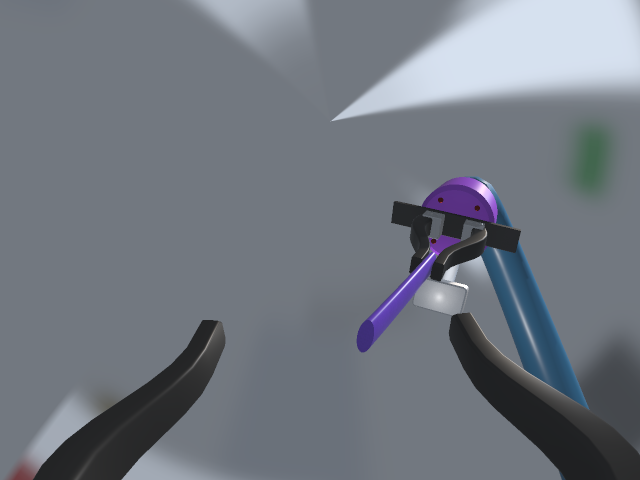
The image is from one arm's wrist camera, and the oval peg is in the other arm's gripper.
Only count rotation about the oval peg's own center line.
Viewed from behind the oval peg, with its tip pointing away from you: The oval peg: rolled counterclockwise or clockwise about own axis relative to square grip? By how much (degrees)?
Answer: 4° counterclockwise
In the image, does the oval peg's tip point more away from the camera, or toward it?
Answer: toward
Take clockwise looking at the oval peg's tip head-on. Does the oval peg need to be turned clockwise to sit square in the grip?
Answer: no
